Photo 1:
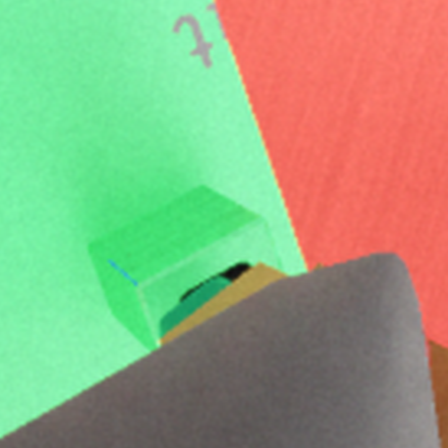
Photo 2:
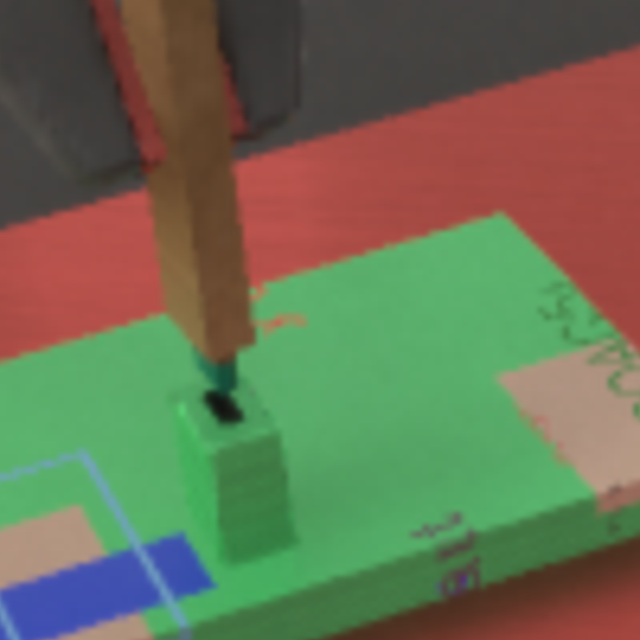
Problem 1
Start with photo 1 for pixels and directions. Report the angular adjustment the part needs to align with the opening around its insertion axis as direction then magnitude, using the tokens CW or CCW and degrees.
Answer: CW 7
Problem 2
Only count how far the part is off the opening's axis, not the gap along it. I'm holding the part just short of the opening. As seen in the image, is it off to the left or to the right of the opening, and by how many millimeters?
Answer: To the left, 3 mm
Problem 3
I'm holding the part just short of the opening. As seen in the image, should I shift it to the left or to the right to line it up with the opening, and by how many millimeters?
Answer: To the right, 3 mm
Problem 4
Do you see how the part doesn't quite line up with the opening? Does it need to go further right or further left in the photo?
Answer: It needs to go further right.
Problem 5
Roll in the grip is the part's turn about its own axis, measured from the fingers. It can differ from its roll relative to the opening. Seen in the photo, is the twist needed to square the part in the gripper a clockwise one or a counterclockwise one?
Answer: It's a clockwise twist.
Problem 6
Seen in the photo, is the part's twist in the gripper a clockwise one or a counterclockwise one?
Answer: It's a counterclockwise twist.
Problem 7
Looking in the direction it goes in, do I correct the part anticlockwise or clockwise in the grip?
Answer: clockwise
